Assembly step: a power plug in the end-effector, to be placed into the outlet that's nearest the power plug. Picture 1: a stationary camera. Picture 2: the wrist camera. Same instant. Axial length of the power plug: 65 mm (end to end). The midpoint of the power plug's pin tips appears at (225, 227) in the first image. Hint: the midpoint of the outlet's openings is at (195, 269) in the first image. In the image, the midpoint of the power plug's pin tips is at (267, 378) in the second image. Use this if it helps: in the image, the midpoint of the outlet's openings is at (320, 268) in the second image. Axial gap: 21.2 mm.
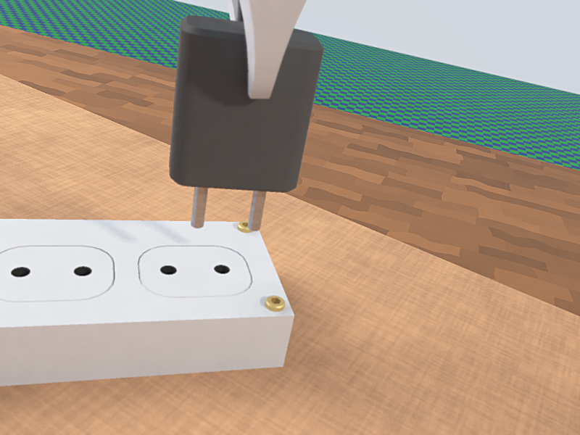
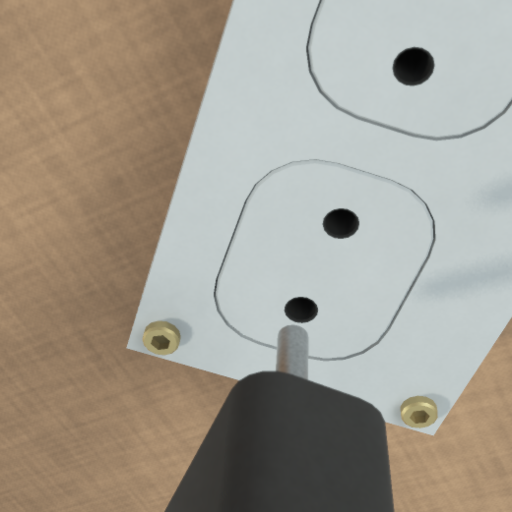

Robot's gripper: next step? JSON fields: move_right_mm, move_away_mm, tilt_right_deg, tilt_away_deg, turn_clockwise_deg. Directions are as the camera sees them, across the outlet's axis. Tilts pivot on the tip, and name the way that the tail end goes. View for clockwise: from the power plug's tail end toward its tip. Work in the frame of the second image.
{"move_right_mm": 7.8, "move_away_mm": -5.2, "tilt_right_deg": 0, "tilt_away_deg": 0, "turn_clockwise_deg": -4}

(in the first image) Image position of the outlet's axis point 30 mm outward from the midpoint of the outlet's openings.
(204, 195)

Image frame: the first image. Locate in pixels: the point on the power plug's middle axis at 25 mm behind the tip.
(235, 159)

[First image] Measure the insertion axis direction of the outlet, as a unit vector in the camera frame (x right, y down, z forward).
[-0.17, 0.87, 0.47]

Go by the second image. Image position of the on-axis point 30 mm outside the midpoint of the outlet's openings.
(322, 398)

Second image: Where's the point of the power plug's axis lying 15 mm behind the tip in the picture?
(262, 457)

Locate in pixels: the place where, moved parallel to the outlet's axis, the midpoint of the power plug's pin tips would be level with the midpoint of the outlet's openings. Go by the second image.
(273, 291)

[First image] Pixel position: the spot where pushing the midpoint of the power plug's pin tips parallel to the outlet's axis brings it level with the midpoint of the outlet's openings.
(218, 278)

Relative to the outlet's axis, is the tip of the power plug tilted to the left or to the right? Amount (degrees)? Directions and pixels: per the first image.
0°
